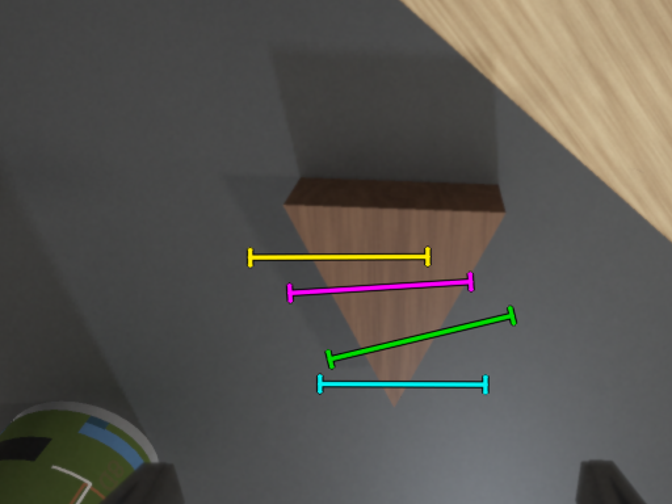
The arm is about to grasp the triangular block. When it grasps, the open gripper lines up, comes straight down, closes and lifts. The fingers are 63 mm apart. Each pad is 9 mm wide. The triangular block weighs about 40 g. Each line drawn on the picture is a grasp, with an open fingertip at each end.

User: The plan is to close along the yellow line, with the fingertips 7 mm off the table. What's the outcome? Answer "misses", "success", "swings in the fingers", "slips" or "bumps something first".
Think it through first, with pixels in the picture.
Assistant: Open fingertips: [250, 257] and [427, 256]
Way in: a finger hits the triangular block at [427, 291].
Answer: bumps something first
